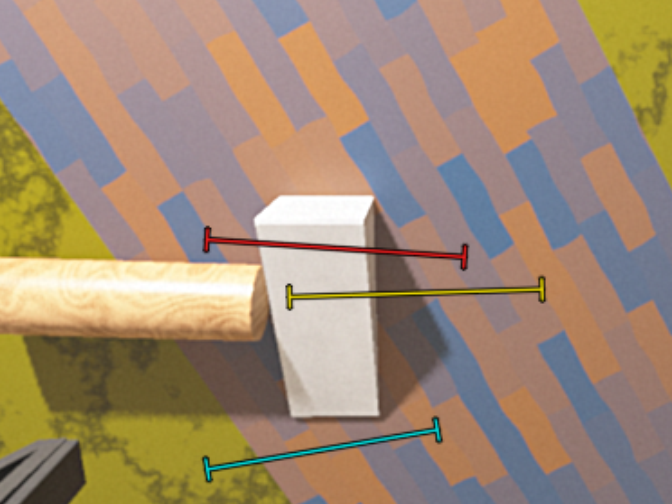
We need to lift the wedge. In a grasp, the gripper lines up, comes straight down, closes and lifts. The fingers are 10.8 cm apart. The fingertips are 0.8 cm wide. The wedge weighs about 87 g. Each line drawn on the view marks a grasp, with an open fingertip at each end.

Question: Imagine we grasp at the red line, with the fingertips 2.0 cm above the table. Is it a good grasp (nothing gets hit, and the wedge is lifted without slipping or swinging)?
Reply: Yes.
